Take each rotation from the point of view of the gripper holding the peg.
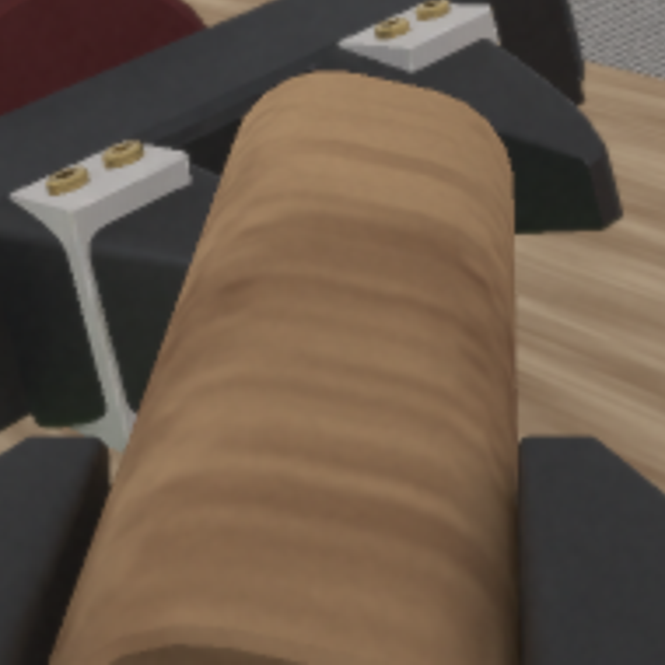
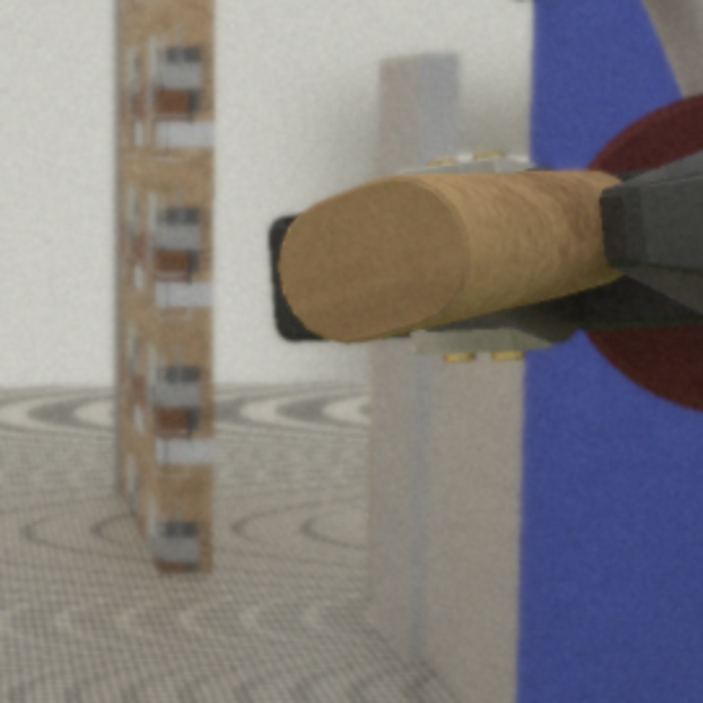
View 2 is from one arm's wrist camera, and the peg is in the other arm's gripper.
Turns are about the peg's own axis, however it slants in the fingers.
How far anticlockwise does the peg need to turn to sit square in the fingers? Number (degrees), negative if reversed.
13
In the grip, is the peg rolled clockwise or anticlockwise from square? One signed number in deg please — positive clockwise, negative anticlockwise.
13
